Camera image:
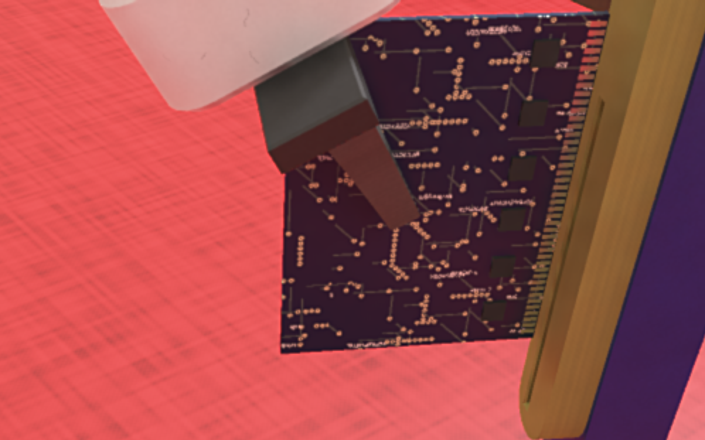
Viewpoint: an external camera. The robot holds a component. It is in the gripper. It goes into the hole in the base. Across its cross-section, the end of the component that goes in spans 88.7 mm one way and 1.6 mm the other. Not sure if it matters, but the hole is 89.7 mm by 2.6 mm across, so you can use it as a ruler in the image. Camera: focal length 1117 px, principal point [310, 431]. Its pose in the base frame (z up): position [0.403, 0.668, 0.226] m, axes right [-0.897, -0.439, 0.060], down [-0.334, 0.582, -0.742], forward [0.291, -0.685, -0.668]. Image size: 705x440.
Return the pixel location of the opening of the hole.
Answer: [559, 270]

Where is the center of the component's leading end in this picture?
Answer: [566, 193]

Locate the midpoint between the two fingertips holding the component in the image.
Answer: [402, 211]

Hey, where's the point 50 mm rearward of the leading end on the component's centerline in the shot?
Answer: [359, 203]

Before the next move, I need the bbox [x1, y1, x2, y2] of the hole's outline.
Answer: [525, 104, 602, 405]

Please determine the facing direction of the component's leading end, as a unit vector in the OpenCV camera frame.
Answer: [0.99, -0.07, 0.13]

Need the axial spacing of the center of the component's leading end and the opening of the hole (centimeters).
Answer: 0.26 cm

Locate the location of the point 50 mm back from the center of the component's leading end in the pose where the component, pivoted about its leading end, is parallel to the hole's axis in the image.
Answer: [360, 198]

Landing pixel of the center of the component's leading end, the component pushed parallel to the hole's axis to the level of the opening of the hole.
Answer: [577, 193]

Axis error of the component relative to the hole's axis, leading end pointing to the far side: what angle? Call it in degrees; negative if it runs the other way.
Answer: -1

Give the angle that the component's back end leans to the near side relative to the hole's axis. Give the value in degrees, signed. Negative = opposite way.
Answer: -1

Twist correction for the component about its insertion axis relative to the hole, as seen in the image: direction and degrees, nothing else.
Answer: counterclockwise 3°

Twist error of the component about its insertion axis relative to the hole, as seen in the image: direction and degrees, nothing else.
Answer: clockwise 3°

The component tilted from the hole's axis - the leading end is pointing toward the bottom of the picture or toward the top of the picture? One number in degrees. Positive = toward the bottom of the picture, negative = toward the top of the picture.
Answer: -1

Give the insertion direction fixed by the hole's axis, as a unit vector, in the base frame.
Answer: [-0.82, -0.57, 0.00]

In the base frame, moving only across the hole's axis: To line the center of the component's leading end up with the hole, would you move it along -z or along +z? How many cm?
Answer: -z, 2.13 cm

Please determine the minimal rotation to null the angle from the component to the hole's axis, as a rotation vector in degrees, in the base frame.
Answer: [1, -1, 0]

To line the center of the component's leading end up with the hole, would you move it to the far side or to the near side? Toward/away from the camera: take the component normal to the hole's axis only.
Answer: far side

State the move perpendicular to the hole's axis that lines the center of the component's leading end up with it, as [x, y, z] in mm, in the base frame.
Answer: [-0.4, 0.6, -21.3]
